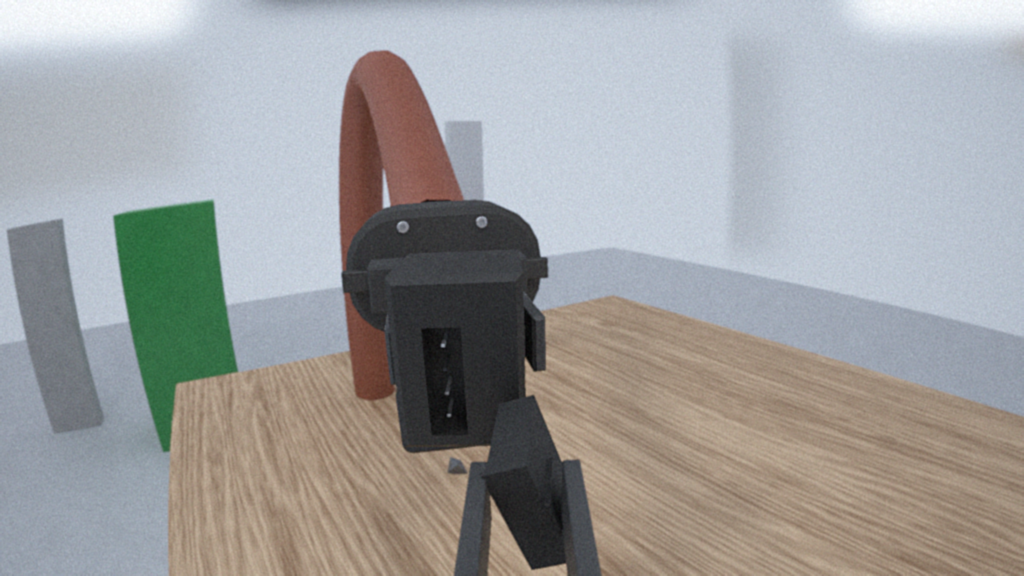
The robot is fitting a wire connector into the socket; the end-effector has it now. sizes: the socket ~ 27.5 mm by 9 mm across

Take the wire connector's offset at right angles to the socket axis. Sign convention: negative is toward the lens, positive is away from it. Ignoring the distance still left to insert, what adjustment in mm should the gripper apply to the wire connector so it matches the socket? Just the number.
-14.2

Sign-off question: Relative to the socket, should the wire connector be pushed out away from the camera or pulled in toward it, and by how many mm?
In toward the camera, 14.2 mm

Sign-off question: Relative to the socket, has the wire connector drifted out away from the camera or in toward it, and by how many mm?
Out away from the camera, 14.2 mm

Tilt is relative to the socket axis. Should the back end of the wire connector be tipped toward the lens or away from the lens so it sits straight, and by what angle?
Toward the lens, 5°

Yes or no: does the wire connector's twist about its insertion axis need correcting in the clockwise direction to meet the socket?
Yes

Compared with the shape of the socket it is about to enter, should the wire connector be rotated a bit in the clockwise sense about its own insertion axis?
Yes

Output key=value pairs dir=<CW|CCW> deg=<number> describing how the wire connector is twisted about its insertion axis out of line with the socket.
dir=CCW deg=19

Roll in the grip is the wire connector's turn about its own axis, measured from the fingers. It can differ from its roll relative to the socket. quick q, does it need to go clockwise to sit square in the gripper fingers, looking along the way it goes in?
yes

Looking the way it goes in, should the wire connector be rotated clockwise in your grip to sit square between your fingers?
Yes

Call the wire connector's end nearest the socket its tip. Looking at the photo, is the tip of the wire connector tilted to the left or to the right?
To the right.

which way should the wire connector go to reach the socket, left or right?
left

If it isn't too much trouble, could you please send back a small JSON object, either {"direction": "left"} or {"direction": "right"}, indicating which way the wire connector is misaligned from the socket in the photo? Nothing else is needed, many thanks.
{"direction": "right"}

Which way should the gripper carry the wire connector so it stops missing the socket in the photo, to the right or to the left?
It should carry it to the left.
